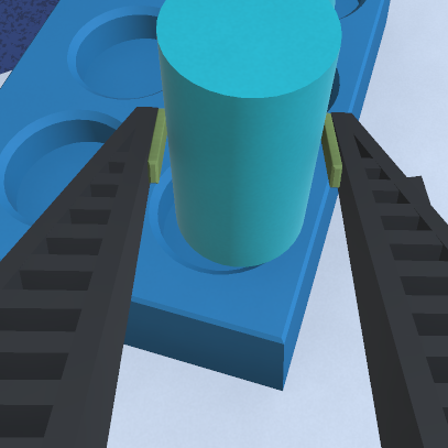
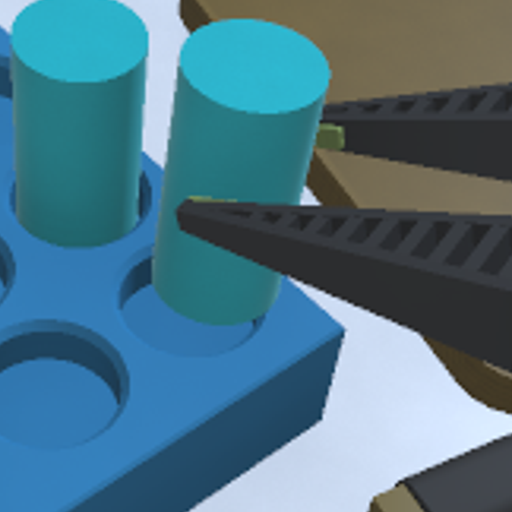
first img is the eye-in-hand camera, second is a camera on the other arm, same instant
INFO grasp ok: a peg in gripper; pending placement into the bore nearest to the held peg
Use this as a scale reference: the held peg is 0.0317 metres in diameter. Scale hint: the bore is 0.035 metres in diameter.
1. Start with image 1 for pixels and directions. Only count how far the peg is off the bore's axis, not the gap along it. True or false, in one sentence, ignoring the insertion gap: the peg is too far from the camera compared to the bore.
False, it is not too far from the camera.
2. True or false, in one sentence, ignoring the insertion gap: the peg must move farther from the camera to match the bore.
True, it must move farther from the camera.
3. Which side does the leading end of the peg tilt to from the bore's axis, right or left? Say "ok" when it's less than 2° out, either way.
left
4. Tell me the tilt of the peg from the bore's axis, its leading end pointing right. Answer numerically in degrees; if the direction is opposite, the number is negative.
-4
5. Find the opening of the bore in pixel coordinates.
[224, 205]
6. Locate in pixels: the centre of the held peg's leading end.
[240, 208]
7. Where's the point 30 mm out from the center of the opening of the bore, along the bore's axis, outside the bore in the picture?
[215, 134]
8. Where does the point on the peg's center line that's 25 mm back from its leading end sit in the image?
[243, 149]
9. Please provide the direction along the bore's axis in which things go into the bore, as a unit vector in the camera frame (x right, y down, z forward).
[0.01, 0.55, 0.84]
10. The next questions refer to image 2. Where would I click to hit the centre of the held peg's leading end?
[215, 278]
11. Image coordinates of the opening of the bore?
[189, 296]
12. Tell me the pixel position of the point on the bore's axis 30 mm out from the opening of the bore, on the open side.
[200, 207]
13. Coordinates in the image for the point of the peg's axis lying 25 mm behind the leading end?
[230, 198]
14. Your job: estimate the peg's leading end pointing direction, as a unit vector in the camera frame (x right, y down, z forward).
[-0.10, 0.57, 0.81]
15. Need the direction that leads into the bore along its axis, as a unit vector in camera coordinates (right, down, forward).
[-0.06, 0.53, 0.85]
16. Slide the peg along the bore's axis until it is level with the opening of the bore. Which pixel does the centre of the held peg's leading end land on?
[213, 293]
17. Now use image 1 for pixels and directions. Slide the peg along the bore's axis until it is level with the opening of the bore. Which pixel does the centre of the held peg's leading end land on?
[241, 219]
